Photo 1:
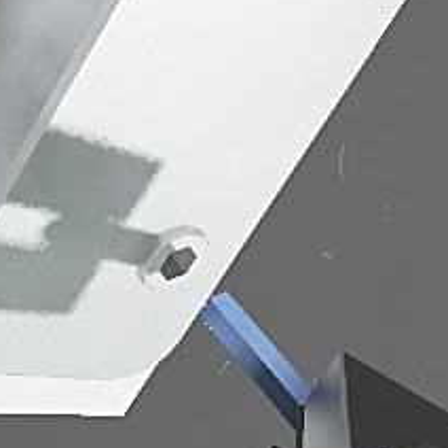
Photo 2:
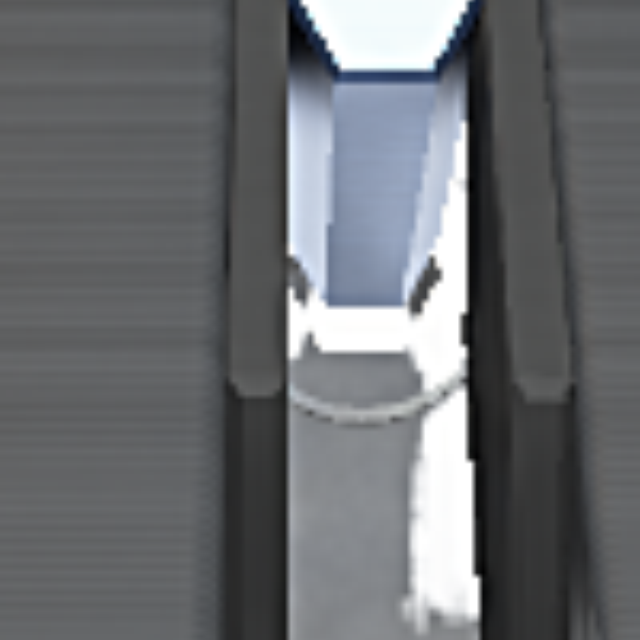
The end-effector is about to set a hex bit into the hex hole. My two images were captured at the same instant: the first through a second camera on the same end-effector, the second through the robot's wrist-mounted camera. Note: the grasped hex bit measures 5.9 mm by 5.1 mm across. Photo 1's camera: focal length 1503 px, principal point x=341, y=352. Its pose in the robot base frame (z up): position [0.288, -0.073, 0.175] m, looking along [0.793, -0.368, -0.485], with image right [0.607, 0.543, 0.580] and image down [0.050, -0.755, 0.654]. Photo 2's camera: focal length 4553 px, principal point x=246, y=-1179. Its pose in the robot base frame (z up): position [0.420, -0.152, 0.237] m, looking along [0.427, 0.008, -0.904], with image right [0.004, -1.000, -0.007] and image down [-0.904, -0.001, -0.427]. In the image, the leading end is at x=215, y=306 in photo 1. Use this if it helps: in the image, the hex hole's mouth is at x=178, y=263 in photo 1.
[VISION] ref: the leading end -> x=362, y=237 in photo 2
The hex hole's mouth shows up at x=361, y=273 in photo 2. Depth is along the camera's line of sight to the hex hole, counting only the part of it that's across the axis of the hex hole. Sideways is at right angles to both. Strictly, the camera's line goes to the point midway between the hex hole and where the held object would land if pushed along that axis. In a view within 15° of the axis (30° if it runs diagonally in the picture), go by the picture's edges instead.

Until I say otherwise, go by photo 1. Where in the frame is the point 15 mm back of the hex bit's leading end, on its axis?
x=275, y=377

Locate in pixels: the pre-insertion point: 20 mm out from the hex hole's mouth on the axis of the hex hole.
x=255, y=355

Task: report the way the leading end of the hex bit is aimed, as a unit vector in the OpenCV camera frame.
[-0.58, -0.65, 0.48]

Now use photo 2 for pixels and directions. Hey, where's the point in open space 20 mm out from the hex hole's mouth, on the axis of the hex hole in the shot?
x=370, y=195

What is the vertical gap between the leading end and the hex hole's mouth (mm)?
9.7 mm

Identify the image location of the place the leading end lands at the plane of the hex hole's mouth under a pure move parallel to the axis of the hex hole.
x=358, y=272

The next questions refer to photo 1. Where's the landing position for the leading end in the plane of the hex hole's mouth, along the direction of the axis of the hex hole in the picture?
x=178, y=262

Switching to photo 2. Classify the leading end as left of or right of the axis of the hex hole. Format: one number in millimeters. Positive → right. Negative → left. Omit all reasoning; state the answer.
-0.1

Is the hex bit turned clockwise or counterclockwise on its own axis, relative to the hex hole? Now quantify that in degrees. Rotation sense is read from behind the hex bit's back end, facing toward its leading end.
0°

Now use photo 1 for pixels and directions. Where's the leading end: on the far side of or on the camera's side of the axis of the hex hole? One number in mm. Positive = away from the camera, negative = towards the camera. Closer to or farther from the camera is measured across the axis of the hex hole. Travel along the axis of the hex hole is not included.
0.0
